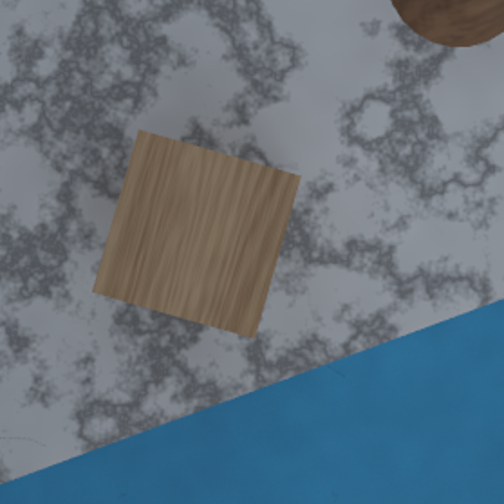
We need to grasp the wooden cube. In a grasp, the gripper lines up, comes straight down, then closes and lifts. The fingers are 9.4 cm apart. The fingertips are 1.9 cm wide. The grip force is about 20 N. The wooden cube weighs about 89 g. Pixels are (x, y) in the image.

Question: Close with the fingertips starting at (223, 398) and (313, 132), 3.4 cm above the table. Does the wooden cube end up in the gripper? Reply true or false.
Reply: true
